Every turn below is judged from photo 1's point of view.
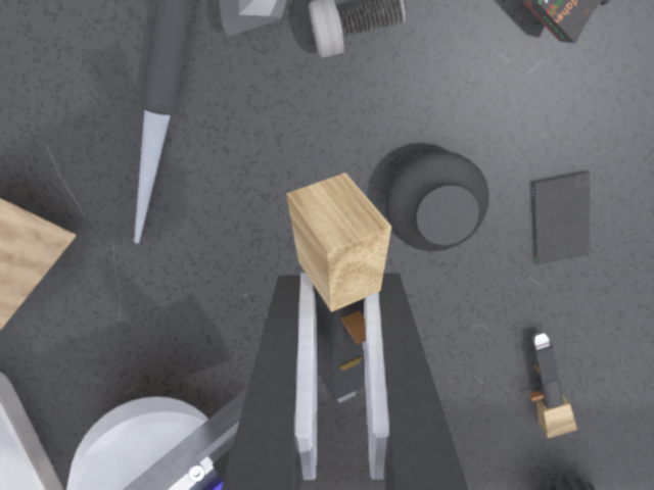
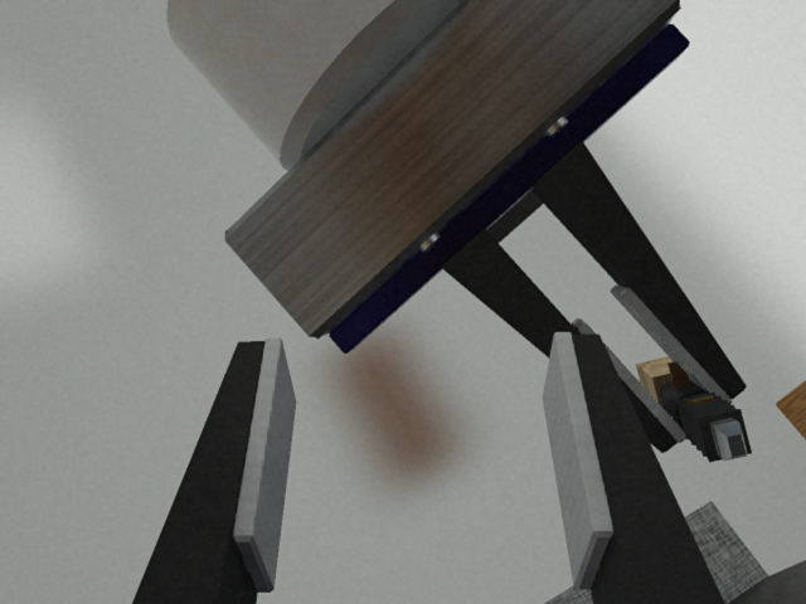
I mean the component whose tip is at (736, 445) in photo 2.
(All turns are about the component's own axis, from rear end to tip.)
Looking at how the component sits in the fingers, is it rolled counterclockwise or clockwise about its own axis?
counterclockwise
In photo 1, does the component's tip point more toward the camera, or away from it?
away
